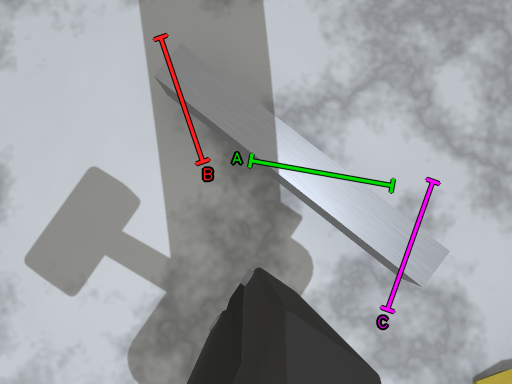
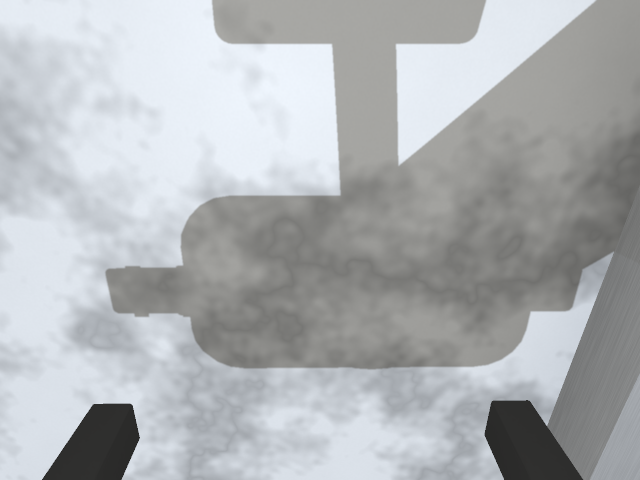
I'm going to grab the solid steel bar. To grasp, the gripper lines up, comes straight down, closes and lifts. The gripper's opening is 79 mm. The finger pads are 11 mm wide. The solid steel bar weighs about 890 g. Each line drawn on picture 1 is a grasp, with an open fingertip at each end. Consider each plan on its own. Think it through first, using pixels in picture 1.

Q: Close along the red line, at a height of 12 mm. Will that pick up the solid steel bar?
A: Open fingertips: (160, 37) and (202, 161)
Way in: clear.
The fingers overlap it by 16 mm from their tips.
They meet a corner or a slope.
That's too steep for friction to hold.
Answer: No.

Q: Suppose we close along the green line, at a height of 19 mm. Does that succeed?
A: Open fingertips: (250, 160) and (392, 185)
Way in: a finger hits the solid steel bar at (251, 152).
Answer: No
